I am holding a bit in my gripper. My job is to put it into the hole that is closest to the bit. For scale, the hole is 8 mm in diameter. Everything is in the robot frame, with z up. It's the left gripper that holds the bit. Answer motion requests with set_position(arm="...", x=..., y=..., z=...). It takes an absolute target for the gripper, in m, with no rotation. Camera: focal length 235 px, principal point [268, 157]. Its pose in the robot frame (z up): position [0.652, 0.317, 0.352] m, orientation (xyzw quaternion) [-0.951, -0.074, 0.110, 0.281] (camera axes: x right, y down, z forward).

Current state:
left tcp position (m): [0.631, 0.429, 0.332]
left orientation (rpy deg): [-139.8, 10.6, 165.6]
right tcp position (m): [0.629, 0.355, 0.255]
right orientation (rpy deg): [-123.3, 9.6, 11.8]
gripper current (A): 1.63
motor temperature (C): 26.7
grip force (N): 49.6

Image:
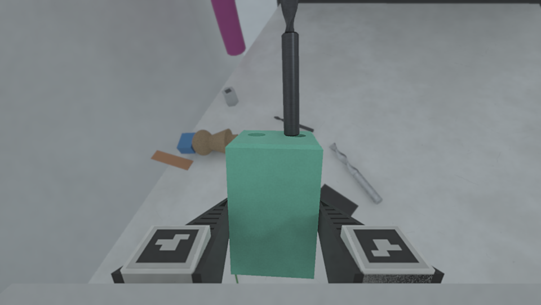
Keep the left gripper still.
set_position(arm="left", x=0.631, y=0.429, z=0.332)
